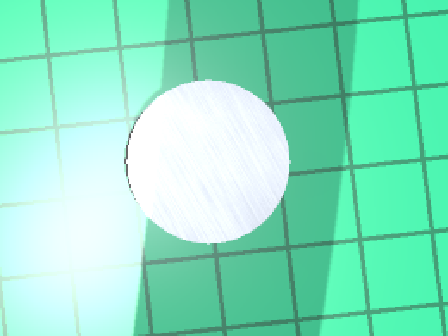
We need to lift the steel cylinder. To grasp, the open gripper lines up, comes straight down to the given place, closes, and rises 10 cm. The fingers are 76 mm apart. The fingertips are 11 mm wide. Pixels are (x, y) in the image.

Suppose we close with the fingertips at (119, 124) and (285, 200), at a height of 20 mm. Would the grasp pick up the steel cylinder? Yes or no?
Yes
